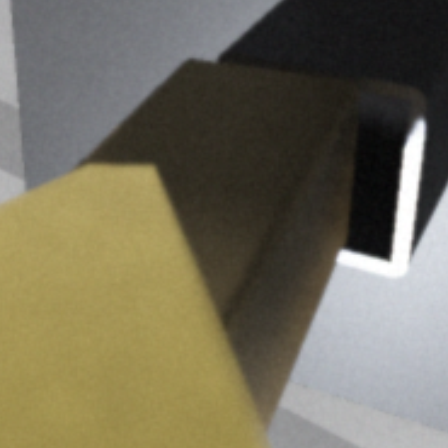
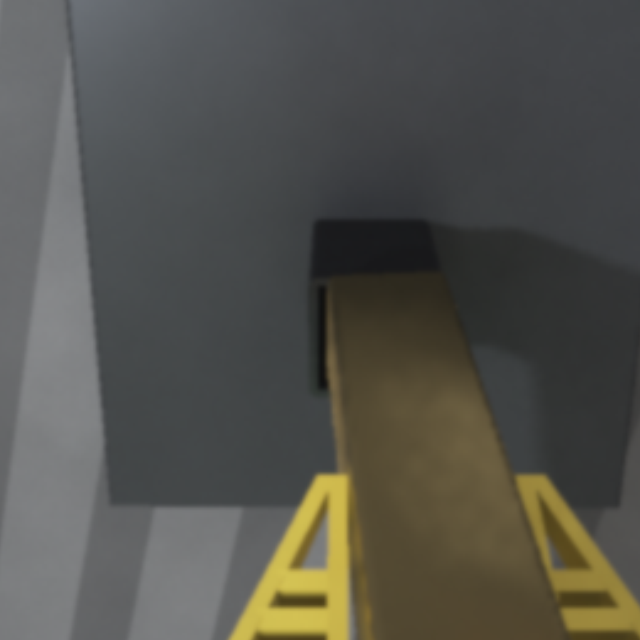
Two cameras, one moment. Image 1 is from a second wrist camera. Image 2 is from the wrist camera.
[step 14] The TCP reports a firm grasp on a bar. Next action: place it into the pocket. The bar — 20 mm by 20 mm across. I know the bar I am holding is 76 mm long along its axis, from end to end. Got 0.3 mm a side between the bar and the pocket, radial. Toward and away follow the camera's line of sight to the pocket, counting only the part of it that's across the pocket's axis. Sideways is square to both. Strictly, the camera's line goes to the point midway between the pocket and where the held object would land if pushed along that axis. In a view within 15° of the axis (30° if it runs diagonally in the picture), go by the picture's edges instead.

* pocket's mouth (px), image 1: [311, 164]
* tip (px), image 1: [263, 154]
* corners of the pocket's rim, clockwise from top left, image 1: [228, 63], [411, 100], [392, 264], [225, 219]
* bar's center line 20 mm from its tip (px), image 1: [207, 238]
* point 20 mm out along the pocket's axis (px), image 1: [240, 259]
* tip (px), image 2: [386, 323]
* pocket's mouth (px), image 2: [375, 339]
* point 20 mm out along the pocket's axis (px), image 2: [380, 405]
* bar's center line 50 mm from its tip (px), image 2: [438, 570]
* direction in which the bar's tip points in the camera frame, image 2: [-0.08, -0.41, 0.91]
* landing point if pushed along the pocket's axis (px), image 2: [385, 315]
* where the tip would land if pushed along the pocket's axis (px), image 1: [272, 143]

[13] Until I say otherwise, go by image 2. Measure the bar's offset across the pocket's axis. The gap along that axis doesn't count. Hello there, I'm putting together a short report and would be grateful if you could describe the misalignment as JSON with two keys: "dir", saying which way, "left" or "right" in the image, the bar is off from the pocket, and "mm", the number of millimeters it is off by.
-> {"dir": "right", "mm": 2.1}

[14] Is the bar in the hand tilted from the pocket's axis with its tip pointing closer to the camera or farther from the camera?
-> closer

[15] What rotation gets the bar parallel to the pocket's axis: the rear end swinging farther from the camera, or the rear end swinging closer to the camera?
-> closer

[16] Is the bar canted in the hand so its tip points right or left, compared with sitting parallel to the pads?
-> left

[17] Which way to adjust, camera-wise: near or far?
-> Far.

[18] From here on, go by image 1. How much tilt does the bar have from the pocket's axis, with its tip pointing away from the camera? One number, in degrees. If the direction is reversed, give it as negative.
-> 7

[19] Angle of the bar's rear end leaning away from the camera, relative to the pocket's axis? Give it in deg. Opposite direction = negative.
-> -7

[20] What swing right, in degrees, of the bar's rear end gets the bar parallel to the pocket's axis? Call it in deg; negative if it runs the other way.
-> -4
